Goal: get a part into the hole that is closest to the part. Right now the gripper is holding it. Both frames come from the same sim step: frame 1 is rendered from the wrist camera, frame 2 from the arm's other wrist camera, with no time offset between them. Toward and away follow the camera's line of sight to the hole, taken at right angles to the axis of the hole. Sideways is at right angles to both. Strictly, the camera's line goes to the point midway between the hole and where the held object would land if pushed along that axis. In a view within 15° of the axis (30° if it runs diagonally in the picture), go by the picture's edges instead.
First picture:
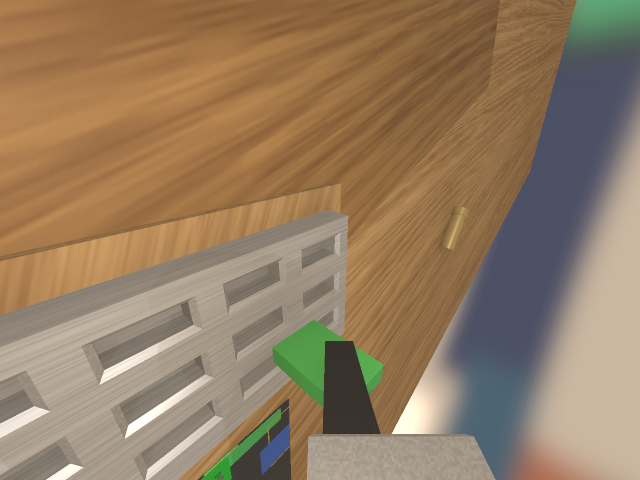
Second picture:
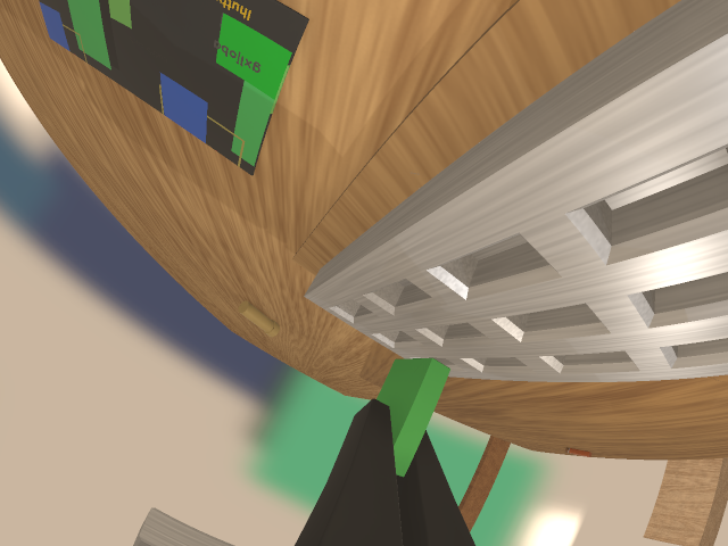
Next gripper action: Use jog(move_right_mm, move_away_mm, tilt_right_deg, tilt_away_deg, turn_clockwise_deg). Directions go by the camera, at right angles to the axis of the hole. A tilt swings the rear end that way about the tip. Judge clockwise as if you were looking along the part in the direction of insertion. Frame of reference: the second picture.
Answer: jog(6.2, -4.4, -1, 2, 0)
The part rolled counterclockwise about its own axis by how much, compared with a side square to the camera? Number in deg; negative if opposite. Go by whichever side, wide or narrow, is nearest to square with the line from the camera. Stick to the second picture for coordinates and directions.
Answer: -31
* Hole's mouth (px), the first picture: (263, 330)
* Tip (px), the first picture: (294, 339)
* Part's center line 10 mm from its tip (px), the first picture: (311, 352)
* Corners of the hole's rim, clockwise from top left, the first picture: (237, 337), (284, 307), (286, 324), (240, 355)
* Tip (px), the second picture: (421, 363)
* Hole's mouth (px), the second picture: (453, 336)
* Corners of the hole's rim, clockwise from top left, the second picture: (422, 331), (467, 326), (488, 341), (441, 344)
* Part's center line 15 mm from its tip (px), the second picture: (403, 405)
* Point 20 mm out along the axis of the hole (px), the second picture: (429, 392)
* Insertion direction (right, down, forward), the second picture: [0.44, -0.81, 0.38]
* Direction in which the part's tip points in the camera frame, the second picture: [0.43, -0.81, 0.41]
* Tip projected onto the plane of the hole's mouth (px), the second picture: (434, 333)
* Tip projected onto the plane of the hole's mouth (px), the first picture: (277, 327)
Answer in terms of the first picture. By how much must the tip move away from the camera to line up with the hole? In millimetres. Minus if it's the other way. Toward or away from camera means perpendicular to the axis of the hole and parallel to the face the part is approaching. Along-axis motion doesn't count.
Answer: -6.3
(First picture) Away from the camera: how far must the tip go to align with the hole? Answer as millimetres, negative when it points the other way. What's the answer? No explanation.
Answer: -6.3
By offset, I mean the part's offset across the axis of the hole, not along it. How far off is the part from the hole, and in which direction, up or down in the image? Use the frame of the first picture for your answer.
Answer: 4.2 mm up
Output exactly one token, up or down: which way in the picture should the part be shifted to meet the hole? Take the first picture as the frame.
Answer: down
